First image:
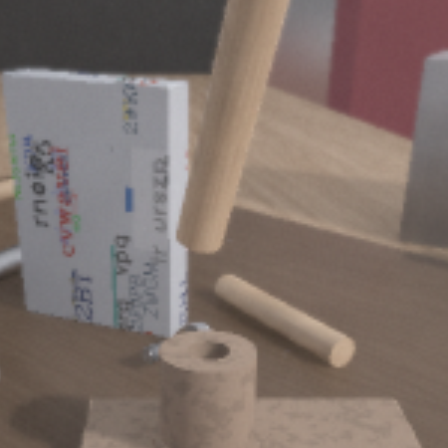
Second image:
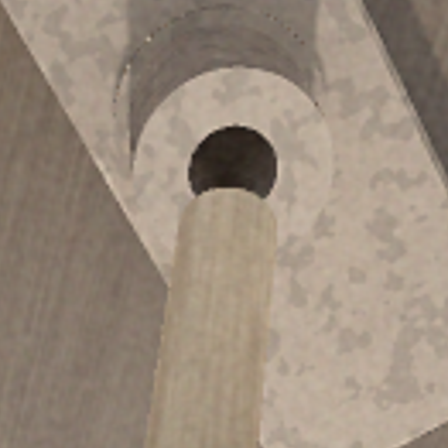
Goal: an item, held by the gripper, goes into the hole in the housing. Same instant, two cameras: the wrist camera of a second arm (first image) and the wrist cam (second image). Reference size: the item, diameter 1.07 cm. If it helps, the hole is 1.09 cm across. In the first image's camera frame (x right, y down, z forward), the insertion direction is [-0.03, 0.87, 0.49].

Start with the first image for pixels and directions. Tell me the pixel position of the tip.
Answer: (198, 239)
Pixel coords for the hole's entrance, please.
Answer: (208, 350)
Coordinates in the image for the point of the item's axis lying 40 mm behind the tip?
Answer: (243, 61)
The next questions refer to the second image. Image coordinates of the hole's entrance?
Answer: (232, 171)
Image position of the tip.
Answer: (227, 230)
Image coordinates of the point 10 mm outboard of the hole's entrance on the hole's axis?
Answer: (239, 195)
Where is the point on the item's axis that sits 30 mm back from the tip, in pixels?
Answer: (205, 413)
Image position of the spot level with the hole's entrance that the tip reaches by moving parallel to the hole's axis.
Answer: (210, 157)
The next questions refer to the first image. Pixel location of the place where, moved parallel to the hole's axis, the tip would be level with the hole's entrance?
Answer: (197, 352)
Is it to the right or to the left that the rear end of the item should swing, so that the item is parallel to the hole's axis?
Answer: left
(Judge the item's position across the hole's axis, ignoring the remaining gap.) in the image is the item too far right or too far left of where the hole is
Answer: too far left
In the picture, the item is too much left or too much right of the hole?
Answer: Too much left
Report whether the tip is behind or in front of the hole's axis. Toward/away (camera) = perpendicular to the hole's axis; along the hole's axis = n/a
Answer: in front
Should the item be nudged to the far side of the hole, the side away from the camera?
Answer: Yes
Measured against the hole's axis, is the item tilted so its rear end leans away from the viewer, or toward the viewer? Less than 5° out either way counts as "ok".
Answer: toward
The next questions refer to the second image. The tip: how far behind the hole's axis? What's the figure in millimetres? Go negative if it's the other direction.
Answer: -2.4
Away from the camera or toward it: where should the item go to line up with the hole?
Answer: Away from it
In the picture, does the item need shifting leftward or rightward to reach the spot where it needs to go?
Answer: It needs shifting rightward.
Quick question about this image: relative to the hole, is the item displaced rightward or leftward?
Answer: It's displaced leftward.
